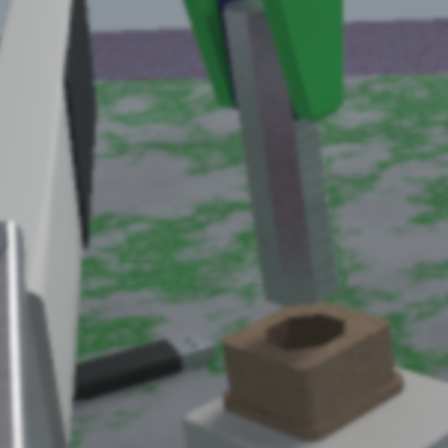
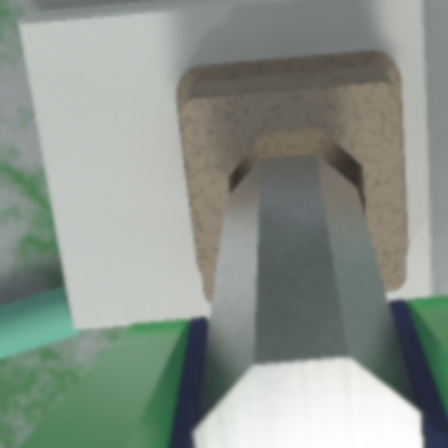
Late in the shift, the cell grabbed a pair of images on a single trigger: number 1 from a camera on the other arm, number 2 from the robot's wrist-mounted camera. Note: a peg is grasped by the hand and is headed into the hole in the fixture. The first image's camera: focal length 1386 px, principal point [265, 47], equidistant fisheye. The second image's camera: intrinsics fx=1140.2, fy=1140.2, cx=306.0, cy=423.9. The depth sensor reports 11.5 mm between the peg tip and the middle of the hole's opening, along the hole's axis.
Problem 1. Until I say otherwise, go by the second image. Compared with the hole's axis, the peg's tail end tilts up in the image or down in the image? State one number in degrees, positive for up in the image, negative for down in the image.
0
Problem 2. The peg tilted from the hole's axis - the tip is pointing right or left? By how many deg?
0 deg
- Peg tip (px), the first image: [301, 290]
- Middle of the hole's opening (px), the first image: [305, 331]
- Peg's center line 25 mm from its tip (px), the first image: [289, 195]
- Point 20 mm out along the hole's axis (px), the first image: [295, 258]
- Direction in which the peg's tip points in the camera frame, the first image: [0.13, 0.97, 0.22]
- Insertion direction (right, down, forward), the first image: [0.13, 0.97, 0.22]
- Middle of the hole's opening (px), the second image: [297, 199]
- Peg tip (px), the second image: [293, 220]
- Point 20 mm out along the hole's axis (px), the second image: [301, 237]
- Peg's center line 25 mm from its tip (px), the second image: [297, 278]
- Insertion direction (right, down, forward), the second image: [-0.03, -0.43, 0.90]
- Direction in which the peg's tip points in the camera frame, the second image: [-0.03, -0.43, 0.90]
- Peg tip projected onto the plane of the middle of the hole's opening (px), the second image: [292, 199]
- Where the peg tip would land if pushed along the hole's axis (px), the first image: [307, 332]
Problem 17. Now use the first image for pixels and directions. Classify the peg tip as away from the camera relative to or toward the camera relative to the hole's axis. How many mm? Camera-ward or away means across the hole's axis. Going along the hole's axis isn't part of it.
0.6 mm toward
